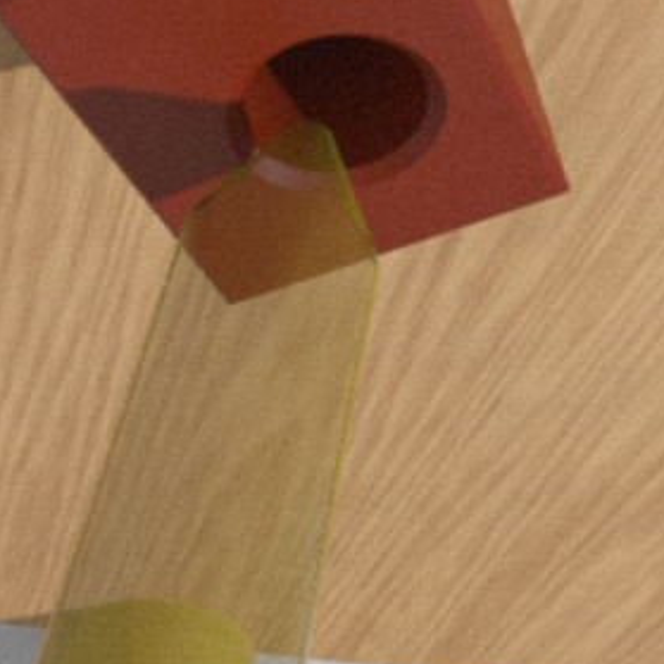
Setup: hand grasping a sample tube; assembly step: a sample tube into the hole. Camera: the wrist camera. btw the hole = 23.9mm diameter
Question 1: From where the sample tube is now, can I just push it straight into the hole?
No. Swing the sample tube's rear end 15 degrees to the right and 4 degrees away from the viewer, pivoting on its tip. Shift the sample tube 3.5 mm to the right and 1.1 mm toward the viewer. Then slide it straight in.
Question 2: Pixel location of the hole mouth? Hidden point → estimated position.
(334, 116)
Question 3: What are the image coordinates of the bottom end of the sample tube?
(309, 137)
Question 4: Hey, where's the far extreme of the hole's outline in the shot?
(343, 181)
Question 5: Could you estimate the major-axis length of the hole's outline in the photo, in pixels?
192 px
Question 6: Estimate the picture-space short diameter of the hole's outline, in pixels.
135 px
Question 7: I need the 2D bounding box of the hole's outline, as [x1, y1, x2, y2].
[240, 45, 431, 181]
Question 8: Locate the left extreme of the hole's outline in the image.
(240, 130)
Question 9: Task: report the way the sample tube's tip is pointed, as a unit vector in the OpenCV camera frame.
[0.30, -0.65, 0.70]
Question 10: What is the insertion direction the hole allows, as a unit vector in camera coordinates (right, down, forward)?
[0.04, -0.68, 0.73]
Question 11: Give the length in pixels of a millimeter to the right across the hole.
8.1
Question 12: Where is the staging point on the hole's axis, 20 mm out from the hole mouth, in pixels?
(353, 236)
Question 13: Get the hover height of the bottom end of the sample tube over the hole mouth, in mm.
1.8 mm
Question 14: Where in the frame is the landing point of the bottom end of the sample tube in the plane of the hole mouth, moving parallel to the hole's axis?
(307, 127)
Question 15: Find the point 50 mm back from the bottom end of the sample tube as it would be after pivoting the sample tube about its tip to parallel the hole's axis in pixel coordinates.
(357, 490)
